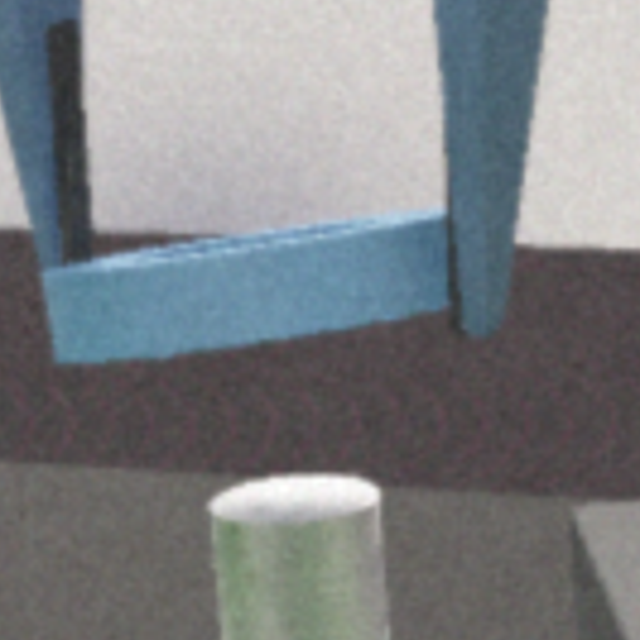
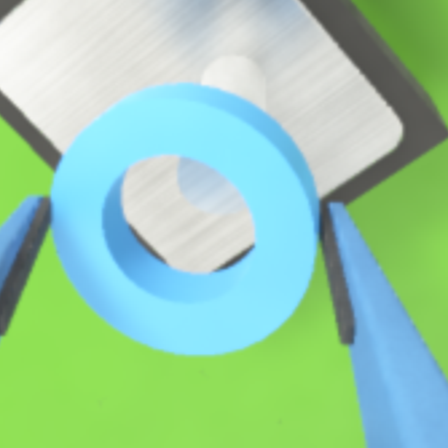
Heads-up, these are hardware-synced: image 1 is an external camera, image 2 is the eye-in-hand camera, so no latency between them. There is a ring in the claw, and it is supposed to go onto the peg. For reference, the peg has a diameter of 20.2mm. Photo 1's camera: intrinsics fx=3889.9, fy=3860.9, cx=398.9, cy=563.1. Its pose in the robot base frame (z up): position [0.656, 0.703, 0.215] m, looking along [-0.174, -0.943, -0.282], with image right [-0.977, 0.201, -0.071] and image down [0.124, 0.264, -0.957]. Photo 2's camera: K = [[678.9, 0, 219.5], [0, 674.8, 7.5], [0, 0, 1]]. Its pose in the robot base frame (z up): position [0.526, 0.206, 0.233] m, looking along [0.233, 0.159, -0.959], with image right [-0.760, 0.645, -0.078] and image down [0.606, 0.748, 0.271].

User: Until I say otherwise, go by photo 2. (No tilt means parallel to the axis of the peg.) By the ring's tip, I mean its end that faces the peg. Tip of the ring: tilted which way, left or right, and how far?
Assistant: 9° to the right

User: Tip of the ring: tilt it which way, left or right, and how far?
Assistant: 9° to the left

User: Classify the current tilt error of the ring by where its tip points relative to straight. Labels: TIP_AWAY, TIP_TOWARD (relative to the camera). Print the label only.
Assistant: TIP_AWAY

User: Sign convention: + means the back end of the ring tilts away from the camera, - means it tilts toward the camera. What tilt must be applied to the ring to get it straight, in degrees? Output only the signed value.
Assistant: +4

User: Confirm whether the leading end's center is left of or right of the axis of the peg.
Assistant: Left

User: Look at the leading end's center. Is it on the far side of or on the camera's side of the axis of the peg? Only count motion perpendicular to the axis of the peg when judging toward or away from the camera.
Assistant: Camera's side
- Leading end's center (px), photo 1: (271, 327)
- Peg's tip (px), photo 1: (294, 500)
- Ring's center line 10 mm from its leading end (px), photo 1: (258, 244)
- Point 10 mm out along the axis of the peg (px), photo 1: (287, 419)
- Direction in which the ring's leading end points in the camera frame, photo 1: [0.15, 0.98, 0.12]
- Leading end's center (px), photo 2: (191, 205)
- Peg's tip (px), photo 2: (219, 176)
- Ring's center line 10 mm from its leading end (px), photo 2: (177, 229)
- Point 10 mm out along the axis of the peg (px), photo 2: (216, 200)
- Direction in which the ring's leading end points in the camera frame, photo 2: [0.23, -0.17, 0.96]
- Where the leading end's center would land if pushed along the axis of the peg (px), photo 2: (201, 157)
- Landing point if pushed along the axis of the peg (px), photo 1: (284, 487)

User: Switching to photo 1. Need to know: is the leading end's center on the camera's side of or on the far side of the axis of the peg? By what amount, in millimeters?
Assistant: Far side, 6.2 mm

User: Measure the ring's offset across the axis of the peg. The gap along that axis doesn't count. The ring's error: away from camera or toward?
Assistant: Away from the camera.

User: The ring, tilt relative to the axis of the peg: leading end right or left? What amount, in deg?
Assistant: Right, 4°
